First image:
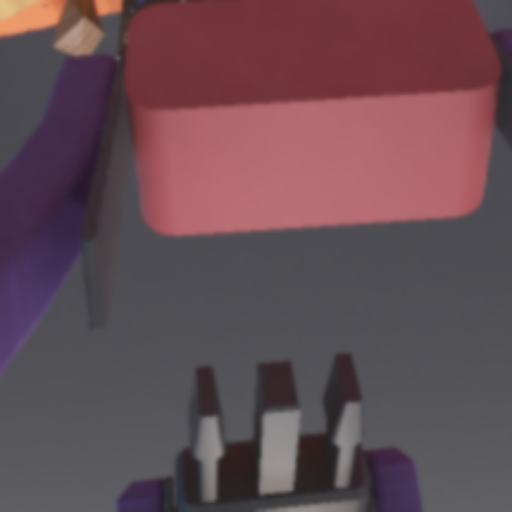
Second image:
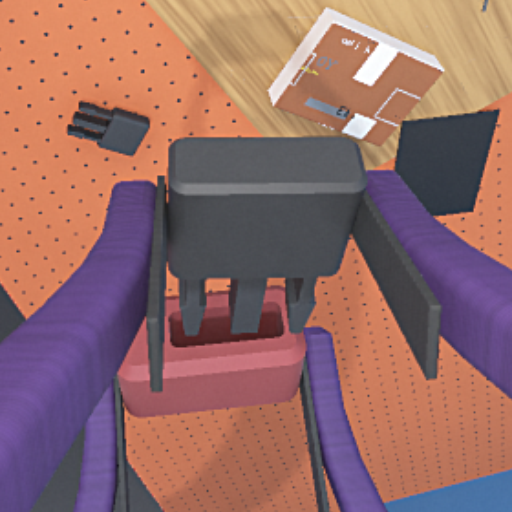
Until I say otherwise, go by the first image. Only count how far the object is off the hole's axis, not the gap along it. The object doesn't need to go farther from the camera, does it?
Yes, it does.

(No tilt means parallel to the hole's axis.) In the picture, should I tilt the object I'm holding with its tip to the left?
Yes
